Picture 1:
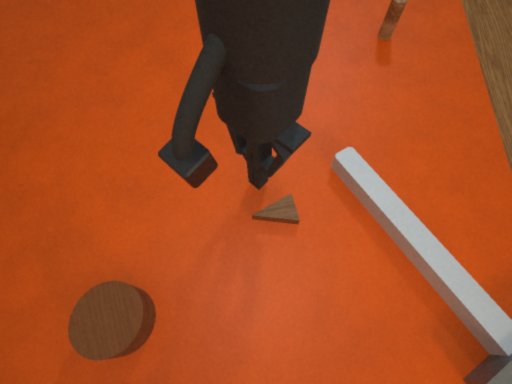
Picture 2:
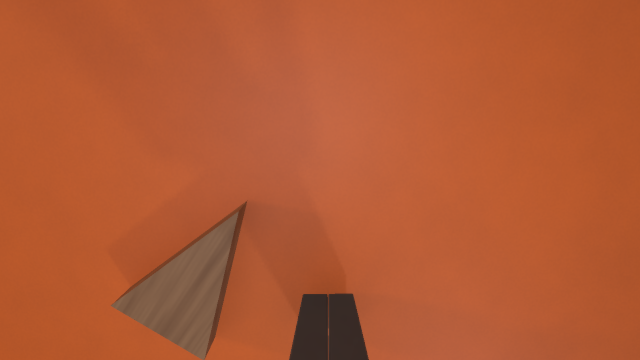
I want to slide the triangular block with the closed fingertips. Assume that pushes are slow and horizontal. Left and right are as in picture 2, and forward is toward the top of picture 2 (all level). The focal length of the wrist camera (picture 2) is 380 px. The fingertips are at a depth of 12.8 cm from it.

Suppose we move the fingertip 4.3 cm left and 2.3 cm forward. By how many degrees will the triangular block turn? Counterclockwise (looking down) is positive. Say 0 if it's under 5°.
26
